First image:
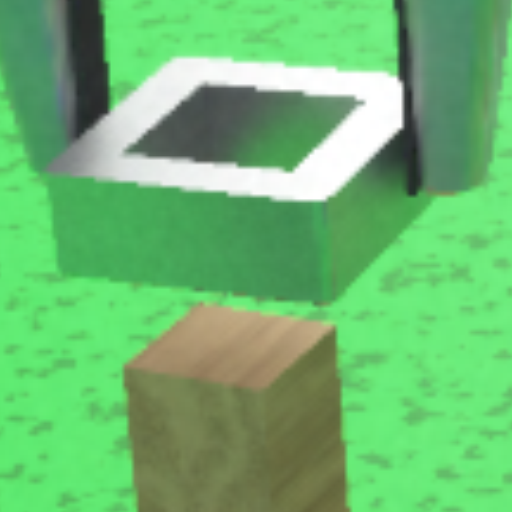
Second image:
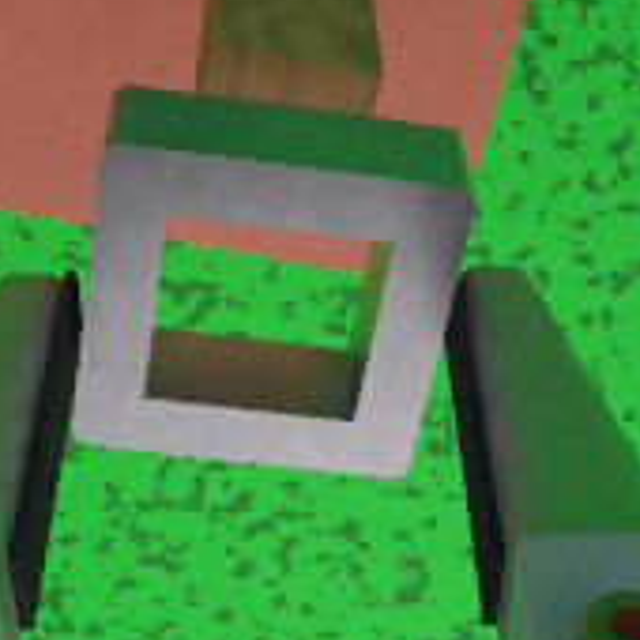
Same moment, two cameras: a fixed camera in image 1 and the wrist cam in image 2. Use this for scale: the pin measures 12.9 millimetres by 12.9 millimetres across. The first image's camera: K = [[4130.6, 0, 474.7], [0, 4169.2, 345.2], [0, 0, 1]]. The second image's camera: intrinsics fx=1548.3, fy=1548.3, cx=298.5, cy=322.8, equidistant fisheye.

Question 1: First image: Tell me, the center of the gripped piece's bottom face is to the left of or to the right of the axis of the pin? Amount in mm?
3.0 mm right
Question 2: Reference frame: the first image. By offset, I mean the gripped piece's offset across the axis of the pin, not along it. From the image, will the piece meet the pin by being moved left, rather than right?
Yes
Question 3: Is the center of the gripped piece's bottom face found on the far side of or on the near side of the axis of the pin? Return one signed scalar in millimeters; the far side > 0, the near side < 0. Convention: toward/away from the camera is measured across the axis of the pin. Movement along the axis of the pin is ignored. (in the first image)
+5.0
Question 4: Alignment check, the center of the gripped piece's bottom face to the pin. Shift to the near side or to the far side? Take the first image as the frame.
Near side
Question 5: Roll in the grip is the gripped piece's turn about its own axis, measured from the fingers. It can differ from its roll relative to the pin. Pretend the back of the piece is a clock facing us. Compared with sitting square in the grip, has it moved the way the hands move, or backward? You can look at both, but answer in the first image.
It has moved the way the hands move, 10°.
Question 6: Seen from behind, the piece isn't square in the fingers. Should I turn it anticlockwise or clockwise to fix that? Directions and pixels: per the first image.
anticlockwise
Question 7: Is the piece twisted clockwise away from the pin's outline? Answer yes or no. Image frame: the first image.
No
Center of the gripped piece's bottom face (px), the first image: (256, 228)
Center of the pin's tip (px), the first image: (230, 345)
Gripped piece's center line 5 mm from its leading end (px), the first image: (251, 172)
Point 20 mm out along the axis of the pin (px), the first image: (210, 116)
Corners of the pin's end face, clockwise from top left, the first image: (122, 366), (199, 302), (336, 324), (262, 390)
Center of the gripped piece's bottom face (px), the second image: (264, 253)
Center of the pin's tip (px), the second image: (281, 135)
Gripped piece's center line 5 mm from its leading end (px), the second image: (264, 291)
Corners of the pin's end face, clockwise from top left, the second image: (213, 43), (383, 76), (344, 221), (182, 191)
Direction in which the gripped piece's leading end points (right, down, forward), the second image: [-0.02, -0.57, 0.82]
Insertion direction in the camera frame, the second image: [-0.01, -0.57, 0.82]
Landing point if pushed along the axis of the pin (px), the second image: (265, 200)
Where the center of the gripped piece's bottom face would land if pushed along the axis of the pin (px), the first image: (263, 316)
